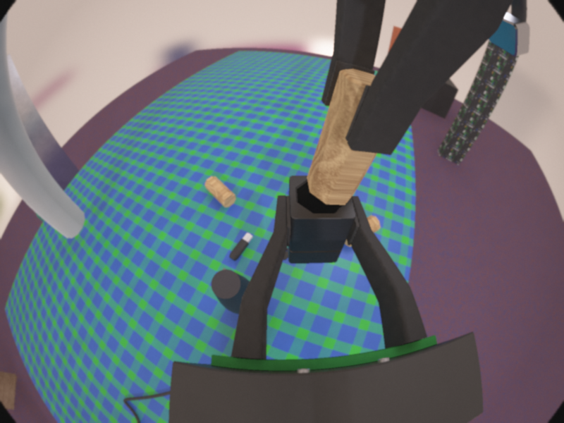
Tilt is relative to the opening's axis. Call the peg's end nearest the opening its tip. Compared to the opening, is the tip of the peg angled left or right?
Left.

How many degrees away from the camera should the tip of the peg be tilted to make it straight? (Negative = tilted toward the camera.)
-4°

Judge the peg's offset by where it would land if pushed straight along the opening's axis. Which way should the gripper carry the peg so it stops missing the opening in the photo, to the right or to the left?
It should carry it to the left.

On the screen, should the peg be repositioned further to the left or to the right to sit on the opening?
It should be repositioned further to the left.

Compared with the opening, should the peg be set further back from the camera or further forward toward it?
Further forward

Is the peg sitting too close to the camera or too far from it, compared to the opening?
Too far

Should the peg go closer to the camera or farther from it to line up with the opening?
Closer
